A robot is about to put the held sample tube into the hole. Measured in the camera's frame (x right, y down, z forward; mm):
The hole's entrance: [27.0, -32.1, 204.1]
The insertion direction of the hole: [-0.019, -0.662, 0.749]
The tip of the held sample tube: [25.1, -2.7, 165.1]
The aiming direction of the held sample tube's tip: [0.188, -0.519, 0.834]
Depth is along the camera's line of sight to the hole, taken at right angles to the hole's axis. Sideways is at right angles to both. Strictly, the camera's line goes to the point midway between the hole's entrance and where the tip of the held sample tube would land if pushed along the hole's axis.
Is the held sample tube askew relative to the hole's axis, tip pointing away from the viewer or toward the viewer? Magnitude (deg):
12.3° away
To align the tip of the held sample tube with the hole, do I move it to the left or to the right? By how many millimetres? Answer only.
2 mm right
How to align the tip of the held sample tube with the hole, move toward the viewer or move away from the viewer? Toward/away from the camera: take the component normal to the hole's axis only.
Away
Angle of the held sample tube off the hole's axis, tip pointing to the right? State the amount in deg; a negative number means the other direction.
9.1
